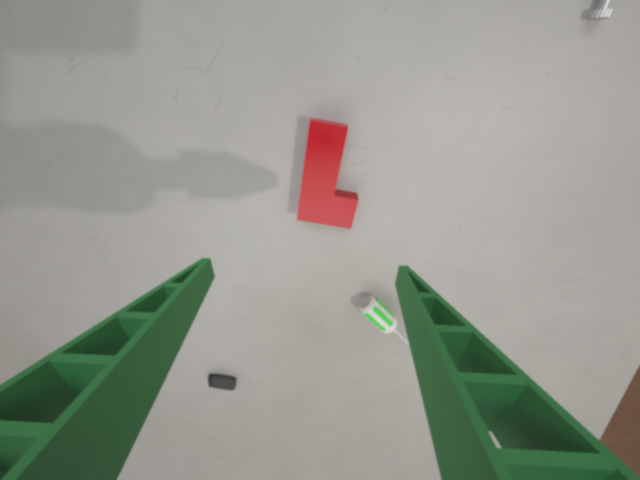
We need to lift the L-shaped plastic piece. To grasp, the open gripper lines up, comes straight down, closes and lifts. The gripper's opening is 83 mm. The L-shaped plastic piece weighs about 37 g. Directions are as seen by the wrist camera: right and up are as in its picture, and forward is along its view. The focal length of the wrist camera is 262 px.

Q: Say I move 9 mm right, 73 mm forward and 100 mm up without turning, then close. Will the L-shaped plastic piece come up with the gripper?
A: Yes.

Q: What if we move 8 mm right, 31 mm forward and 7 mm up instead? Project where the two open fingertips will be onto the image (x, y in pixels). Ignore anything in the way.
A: (249, 250) and (395, 255)

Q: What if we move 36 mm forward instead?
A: (237, 261) and (378, 266)

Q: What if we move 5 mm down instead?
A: (212, 279) and (396, 286)

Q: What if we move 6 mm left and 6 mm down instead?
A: (199, 279) and (382, 287)

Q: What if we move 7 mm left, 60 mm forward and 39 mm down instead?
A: (237, 315) and (359, 320)

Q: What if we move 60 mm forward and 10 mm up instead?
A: (248, 244) and (370, 248)
